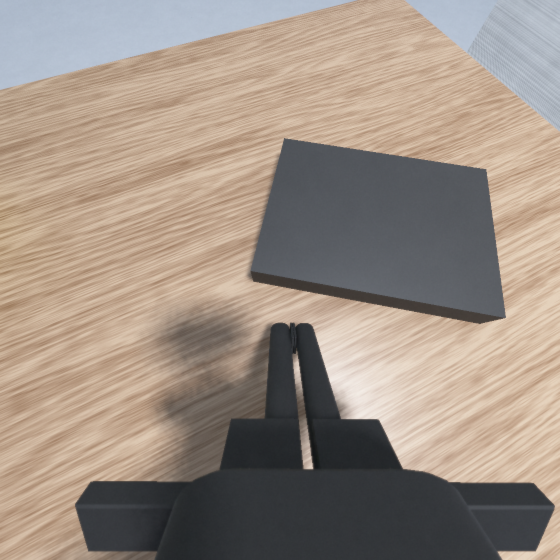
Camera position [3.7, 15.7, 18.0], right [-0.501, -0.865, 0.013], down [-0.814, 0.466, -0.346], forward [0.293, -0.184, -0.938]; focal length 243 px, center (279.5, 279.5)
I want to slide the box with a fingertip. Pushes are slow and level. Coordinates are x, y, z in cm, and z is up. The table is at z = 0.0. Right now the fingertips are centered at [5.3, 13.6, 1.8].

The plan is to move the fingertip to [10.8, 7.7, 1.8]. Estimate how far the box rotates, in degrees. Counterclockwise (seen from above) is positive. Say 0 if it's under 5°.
-16
